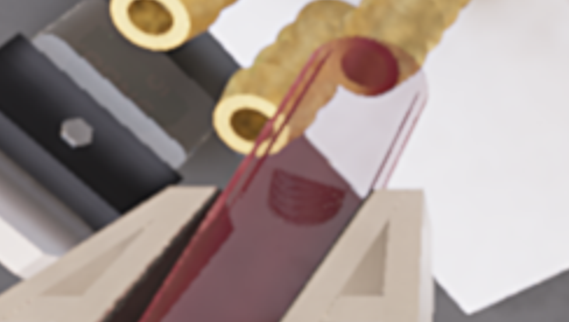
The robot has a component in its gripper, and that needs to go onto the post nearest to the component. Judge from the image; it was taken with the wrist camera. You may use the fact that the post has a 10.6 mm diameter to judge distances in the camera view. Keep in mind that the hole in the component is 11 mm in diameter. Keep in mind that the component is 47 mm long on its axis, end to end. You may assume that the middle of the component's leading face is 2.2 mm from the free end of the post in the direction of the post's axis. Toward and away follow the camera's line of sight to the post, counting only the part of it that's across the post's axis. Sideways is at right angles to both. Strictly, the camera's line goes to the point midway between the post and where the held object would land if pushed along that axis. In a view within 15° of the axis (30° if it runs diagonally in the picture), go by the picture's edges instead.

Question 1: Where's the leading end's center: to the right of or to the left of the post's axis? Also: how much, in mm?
Right, 1 mm
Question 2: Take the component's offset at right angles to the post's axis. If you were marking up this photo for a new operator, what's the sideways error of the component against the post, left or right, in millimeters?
Right, 1 mm
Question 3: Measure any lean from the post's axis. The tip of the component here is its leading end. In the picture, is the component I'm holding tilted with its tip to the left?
Yes
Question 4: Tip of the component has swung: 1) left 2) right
1
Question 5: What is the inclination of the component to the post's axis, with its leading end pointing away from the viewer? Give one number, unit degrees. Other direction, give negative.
0
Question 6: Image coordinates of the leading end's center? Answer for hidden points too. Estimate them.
(367, 82)
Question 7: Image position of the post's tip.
(363, 67)
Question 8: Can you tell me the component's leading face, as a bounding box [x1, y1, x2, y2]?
[305, 34, 429, 129]
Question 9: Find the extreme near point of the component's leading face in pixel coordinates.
(398, 44)
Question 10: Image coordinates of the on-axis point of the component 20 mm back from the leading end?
(298, 208)
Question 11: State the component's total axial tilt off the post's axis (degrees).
6 degrees
